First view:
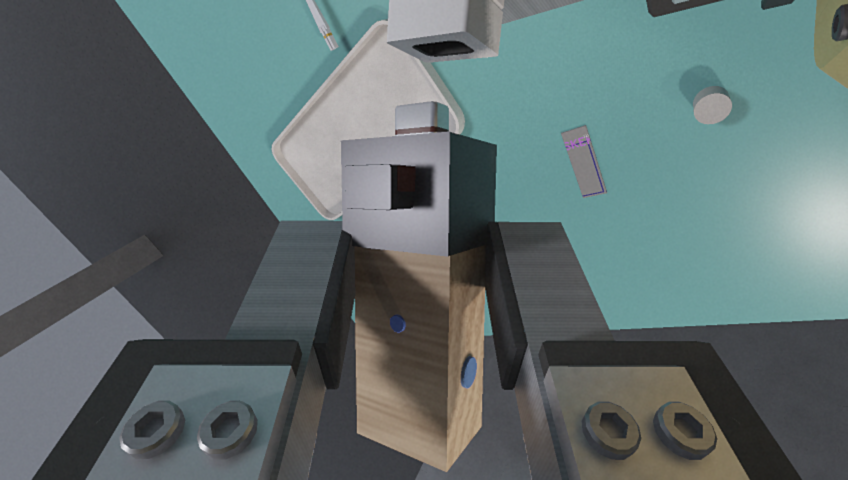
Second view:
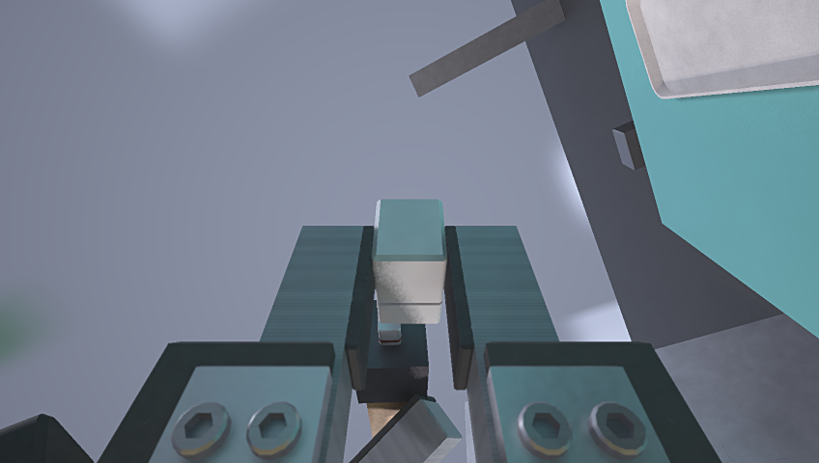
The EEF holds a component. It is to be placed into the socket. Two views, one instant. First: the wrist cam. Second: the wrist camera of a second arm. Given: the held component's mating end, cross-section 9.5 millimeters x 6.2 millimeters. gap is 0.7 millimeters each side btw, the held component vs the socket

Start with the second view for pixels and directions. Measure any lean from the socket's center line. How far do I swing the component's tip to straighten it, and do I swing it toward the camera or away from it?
5°, toward the camera

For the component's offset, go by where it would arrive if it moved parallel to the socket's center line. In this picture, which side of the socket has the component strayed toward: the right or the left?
It has strayed toward the left.
